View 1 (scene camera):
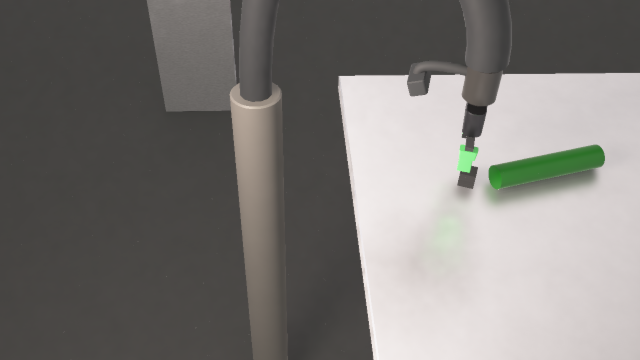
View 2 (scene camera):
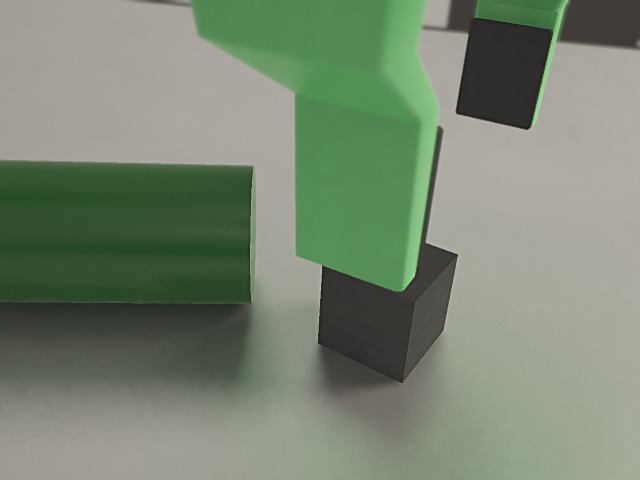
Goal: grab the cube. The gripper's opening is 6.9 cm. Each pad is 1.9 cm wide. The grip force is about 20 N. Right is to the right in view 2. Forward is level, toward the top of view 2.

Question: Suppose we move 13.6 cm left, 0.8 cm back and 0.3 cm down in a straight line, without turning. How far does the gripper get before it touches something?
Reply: All the way
